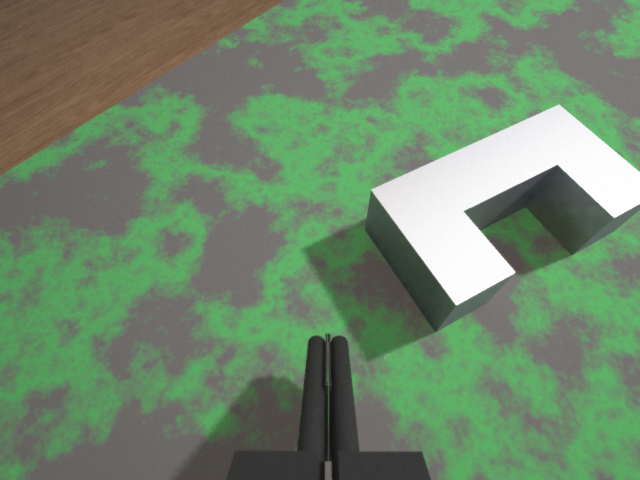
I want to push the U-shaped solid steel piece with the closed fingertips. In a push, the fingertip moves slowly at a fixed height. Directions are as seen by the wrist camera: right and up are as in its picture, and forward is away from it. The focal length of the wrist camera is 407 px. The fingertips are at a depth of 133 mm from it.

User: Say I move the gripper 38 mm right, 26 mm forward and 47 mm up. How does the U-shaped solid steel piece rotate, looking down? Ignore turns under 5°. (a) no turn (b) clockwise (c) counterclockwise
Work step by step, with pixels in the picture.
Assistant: The push goes from (328, 365) to (423, 225).
In the picture, it goes mostly up.
The center of mass is at (493, 204).
The push's line passes left of the center of mass.
Pushing up, left of the center of mass, turns it clockwise.
Answer: b

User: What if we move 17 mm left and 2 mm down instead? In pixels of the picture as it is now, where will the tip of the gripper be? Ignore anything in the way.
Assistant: (277, 371)
